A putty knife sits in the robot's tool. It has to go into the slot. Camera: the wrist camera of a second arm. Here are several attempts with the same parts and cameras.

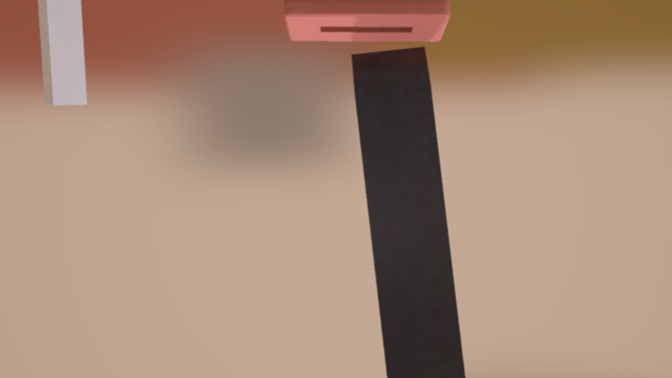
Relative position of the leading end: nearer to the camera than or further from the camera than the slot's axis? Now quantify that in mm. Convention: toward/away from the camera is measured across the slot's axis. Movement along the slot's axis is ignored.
further, 11.7 mm
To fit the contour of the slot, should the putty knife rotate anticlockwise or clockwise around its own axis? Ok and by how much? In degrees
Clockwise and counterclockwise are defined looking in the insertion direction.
0°
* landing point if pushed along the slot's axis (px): (388, 46)

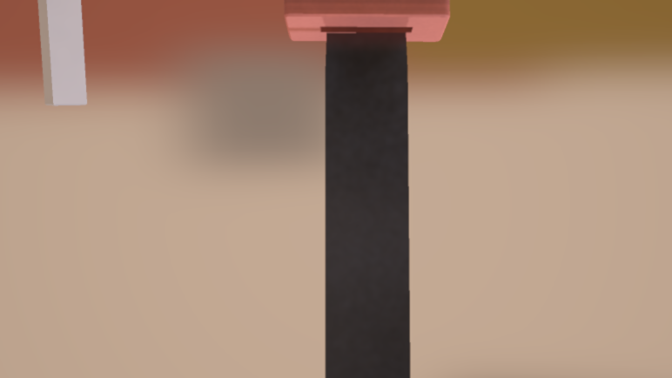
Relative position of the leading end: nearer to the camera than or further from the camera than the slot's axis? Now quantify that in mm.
nearer, 0.2 mm
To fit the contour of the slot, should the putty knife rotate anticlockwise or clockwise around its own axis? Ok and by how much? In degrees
0°
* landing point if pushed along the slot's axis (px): (366, 29)
